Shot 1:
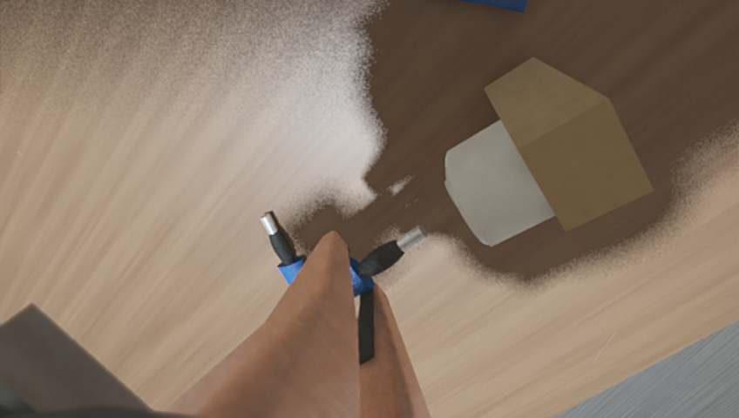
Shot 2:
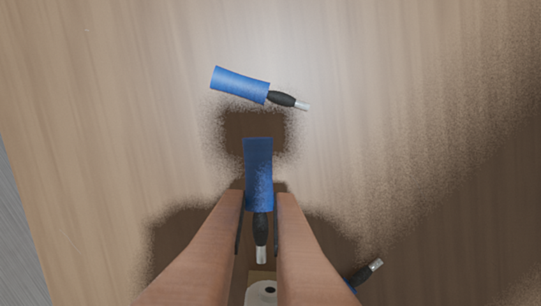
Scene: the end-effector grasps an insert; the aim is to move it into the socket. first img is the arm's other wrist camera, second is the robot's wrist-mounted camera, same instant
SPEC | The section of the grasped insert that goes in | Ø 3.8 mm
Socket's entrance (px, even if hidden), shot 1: (454, 196)
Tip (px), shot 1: (423, 231)
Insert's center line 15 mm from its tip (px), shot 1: (378, 261)
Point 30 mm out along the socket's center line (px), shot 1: (354, 251)
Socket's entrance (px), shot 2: (270, 289)
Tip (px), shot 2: (261, 261)
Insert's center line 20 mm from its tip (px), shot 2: (259, 211)
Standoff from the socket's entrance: 11.4 mm
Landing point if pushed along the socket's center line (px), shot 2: (259, 288)
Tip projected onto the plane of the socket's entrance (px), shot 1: (463, 209)

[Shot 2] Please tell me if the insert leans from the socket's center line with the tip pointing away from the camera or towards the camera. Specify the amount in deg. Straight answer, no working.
0 degrees

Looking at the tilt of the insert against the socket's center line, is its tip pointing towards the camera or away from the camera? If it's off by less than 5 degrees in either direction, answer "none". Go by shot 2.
none

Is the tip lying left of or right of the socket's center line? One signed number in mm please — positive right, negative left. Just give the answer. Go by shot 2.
-4.3

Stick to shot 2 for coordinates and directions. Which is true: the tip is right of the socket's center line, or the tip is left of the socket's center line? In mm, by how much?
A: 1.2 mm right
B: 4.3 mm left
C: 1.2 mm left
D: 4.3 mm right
B

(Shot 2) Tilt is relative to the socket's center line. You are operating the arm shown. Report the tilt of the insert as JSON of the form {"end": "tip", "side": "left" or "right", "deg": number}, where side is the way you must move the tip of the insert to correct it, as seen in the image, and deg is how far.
{"end": "tip", "side": "left", "deg": 6}

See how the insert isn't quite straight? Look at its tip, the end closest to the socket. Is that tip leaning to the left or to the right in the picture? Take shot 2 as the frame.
Right
